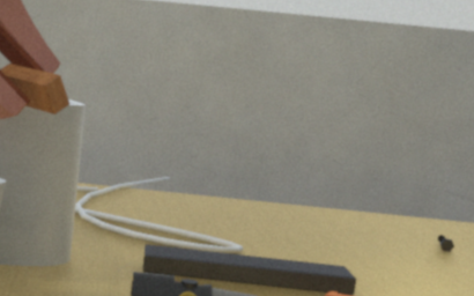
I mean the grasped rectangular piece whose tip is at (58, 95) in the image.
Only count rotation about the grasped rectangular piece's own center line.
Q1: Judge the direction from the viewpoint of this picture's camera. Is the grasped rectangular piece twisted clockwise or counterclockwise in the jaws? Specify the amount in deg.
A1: 16.6 degrees clockwise
